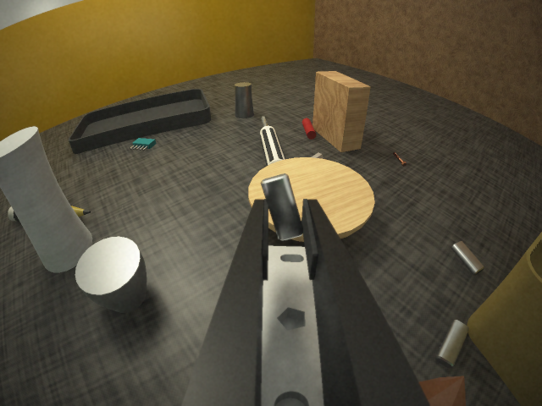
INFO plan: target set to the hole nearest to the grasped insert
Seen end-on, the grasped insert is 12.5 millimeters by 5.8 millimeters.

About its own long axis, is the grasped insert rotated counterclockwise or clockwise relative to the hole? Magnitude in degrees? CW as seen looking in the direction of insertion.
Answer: 3° counterclockwise

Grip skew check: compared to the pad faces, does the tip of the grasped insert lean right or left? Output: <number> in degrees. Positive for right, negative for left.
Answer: 17

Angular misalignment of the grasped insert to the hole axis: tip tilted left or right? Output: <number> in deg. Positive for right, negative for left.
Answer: 18

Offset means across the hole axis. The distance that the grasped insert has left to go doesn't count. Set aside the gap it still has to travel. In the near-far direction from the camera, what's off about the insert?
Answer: It's too near the camera.

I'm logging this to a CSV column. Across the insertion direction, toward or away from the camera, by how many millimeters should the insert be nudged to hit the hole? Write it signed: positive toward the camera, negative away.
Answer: -10.8

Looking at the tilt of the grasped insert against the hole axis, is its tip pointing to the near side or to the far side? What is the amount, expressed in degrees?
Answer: 10° to the near side

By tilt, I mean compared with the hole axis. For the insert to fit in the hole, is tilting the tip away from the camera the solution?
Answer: Yes
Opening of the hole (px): (292, 258)
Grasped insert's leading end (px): (291, 236)
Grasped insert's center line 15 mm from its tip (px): (282, 207)
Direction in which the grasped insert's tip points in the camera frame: [0.29, 0.91, 0.30]
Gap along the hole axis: 22.8 mm
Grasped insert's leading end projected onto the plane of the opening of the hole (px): (289, 271)
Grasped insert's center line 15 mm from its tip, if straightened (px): (293, 208)
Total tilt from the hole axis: 20°
